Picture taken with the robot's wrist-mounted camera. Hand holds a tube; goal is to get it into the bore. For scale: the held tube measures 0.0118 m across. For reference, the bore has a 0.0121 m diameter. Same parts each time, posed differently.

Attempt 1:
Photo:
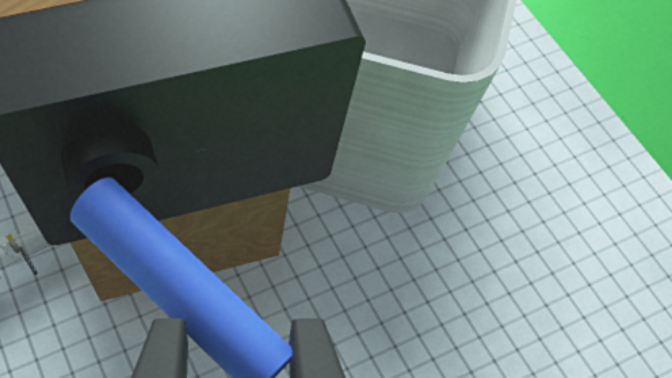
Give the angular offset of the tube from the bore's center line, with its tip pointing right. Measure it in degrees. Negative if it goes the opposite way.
-30.1

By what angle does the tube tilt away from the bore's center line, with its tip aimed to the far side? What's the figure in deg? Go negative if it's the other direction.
-4.8

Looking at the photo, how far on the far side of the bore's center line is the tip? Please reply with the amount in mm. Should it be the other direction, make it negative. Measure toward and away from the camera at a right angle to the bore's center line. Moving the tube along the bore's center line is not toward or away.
-1

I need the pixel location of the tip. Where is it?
(93,201)

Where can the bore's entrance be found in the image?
(114,181)

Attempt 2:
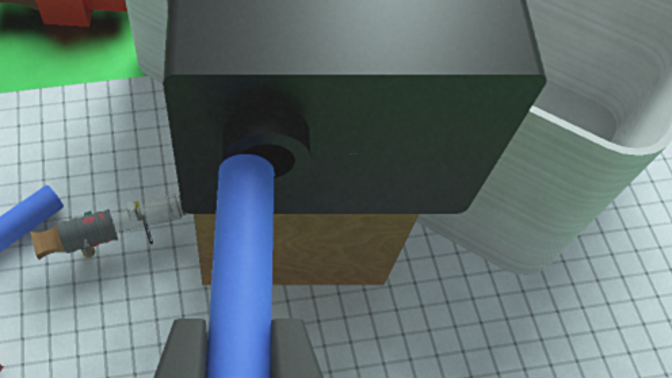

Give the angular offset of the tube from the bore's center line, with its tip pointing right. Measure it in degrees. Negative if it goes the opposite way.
2.2

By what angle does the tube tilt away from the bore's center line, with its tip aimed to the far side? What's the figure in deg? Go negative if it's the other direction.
2.8

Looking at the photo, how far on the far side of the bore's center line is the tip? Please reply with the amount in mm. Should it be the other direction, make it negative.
2

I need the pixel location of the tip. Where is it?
(246,172)

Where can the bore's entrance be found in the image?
(266,162)

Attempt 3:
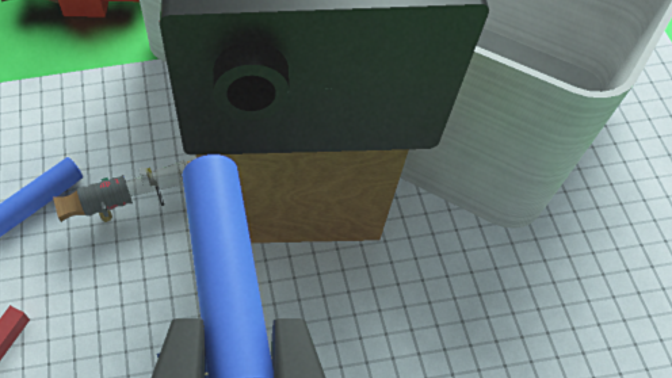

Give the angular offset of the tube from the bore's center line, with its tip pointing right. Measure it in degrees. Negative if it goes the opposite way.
-8.2

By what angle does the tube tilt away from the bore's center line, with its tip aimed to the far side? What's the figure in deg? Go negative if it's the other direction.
1.6

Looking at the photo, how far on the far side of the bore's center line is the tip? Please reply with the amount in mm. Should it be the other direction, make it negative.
-8

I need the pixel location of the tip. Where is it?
(209,173)

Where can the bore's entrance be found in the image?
(251,94)

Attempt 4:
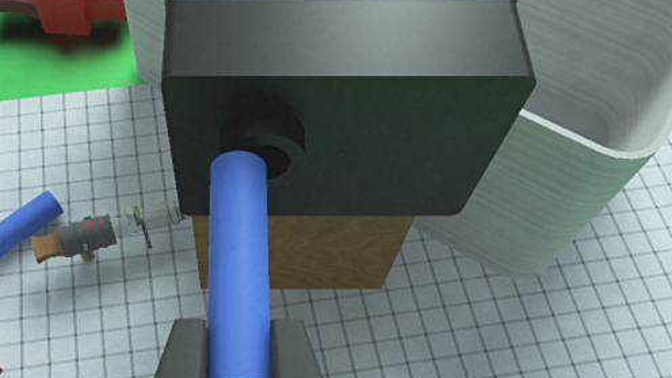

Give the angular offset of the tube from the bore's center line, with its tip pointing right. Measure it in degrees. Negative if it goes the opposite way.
0.0

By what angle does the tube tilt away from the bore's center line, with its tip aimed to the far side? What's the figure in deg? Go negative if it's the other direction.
0.0

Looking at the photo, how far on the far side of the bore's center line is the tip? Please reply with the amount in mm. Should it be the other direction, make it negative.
-1

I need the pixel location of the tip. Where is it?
(238,168)

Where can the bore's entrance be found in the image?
(262,162)

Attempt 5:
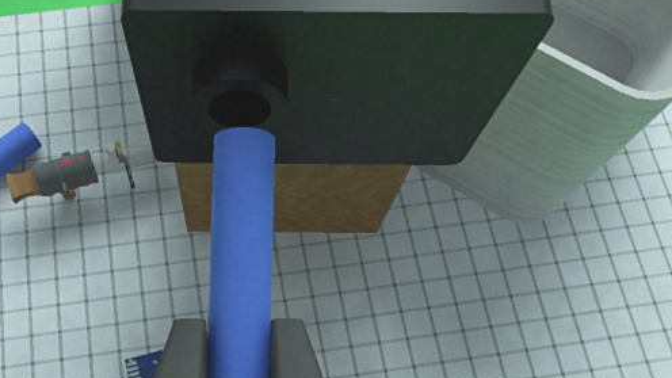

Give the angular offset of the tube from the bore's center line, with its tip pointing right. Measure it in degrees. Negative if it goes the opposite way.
1.0

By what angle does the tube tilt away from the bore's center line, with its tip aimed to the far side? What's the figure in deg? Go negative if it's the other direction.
-11.8

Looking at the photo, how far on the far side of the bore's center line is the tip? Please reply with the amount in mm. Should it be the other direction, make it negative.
3

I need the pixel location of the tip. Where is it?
(244,139)

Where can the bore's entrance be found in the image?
(239,110)
